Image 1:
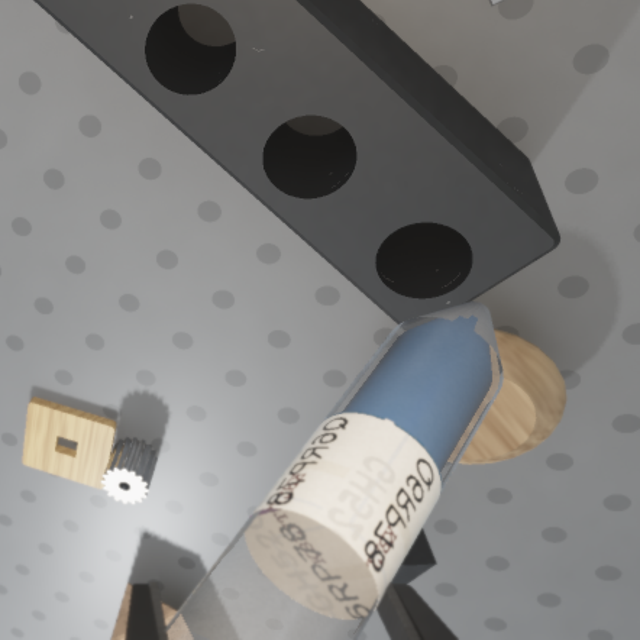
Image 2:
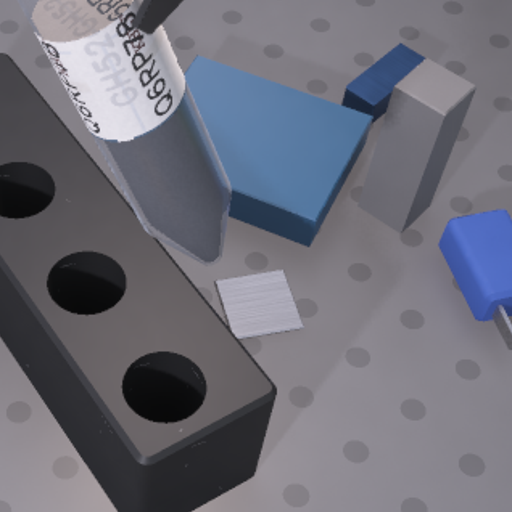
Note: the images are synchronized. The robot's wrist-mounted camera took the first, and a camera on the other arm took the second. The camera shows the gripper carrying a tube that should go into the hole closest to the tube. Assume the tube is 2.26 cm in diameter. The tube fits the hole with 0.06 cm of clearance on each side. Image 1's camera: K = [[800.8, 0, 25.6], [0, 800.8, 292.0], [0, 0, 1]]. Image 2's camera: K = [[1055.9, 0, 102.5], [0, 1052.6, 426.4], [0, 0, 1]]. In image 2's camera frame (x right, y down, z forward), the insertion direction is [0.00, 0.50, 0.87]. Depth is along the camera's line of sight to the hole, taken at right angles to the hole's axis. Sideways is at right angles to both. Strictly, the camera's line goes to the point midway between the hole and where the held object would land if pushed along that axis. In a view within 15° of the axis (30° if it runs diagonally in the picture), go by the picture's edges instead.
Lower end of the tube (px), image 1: (475, 312)
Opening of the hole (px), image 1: (423, 261)
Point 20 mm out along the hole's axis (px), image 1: (427, 300)
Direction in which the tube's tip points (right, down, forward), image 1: [0.66, -0.50, 0.56]
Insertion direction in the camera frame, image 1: [0.34, -0.52, 0.79]
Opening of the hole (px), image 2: (164, 386)
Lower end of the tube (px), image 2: (211, 256)
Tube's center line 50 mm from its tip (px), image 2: (139, 110)
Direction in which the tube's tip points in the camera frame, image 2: [0.38, 0.50, 0.78]
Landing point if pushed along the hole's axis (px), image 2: (197, 355)
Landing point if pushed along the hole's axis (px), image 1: (458, 220)
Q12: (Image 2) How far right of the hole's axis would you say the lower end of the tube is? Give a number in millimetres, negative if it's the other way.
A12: 8
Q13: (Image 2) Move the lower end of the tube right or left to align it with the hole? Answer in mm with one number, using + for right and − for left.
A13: -8
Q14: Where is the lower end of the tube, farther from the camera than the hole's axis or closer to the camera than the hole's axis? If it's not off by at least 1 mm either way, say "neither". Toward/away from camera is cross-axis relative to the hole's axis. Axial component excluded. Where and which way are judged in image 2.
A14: Farther
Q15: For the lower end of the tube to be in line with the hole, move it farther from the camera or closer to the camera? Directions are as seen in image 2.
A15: Closer
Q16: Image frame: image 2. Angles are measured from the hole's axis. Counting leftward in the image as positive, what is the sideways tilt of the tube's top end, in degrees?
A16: 22.7°
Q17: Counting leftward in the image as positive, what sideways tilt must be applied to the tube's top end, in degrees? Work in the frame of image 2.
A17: -22.7°
